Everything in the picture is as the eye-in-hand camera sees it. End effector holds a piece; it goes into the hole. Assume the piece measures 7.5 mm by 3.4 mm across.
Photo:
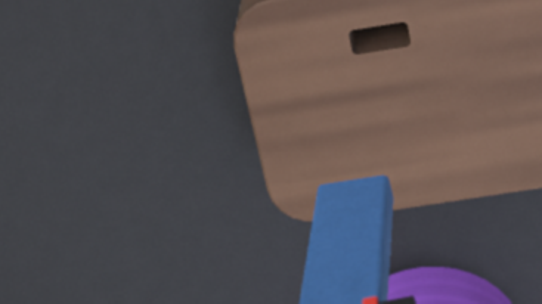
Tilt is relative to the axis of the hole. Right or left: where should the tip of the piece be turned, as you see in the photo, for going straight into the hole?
left
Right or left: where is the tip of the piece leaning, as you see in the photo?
right
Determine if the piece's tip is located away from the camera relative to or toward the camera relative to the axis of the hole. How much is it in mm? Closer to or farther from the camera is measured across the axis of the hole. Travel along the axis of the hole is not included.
away, 0.4 mm
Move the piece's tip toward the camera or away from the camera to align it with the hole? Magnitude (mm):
toward, 0.4 mm
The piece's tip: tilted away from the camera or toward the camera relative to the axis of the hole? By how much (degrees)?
0°
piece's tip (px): (355, 193)
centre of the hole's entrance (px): (379, 38)
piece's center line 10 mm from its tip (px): (349, 253)
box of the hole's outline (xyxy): [347, 21, 411, 55]
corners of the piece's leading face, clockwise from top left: (316, 185), (387, 174), (394, 202), (323, 212)
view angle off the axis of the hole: 26°
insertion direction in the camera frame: [0.01, -0.32, 0.95]
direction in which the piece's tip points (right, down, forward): [0.07, -0.33, 0.94]
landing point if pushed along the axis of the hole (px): (356, 41)
